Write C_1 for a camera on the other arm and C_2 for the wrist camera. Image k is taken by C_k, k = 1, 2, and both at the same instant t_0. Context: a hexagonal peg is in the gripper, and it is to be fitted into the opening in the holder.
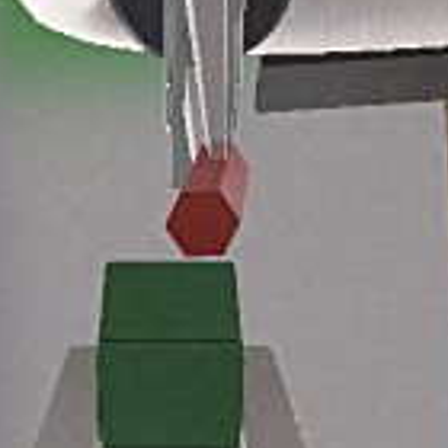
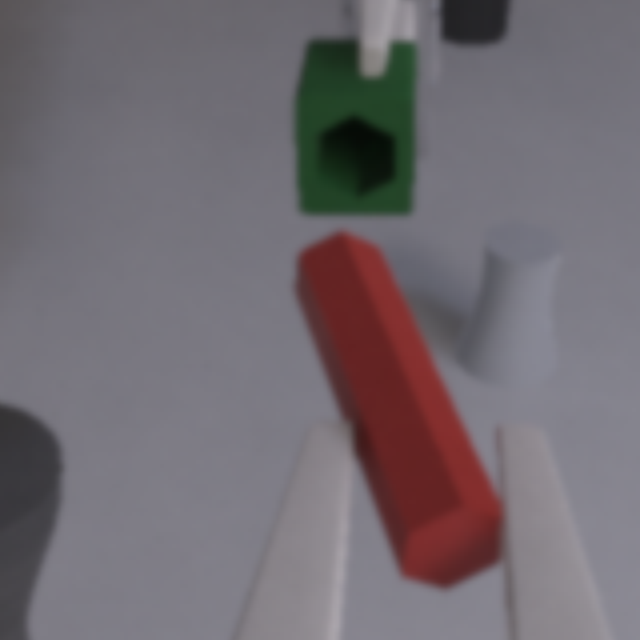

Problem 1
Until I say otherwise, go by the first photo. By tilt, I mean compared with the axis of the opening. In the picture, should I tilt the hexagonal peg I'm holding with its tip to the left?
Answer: No
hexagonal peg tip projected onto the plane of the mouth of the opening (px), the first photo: [206, 301]
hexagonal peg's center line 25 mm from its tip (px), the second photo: [377, 366]
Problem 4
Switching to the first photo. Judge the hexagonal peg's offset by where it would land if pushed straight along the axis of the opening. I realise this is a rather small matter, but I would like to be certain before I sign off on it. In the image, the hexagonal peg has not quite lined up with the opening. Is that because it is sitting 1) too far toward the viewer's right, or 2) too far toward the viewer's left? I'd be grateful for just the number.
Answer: 1
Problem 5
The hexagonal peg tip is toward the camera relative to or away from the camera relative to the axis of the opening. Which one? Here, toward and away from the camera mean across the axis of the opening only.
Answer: toward
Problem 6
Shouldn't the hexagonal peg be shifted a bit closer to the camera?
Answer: No
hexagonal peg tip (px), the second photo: [336, 269]
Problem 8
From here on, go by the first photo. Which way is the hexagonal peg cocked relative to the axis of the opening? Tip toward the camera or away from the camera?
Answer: toward
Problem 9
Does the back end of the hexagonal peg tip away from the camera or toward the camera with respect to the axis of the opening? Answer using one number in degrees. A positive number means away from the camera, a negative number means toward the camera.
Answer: 17.9
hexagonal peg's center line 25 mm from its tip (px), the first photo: [210, 198]
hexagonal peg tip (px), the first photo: [202, 224]
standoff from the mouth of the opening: 27 mm
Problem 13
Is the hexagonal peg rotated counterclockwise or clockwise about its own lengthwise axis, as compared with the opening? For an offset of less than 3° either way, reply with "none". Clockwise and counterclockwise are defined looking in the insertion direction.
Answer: clockwise
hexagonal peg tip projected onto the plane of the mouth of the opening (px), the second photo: [346, 190]
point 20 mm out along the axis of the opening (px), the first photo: [170, 250]
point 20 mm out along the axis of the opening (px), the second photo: [348, 211]
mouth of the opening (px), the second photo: [355, 157]
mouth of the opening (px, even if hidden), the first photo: [170, 309]
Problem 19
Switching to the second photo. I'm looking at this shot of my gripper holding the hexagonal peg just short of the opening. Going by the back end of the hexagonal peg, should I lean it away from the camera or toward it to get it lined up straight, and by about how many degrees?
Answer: Toward the camera, 3.5°
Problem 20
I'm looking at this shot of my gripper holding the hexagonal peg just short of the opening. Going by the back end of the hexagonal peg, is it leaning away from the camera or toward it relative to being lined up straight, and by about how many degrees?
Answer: Away from the camera, 3.5°
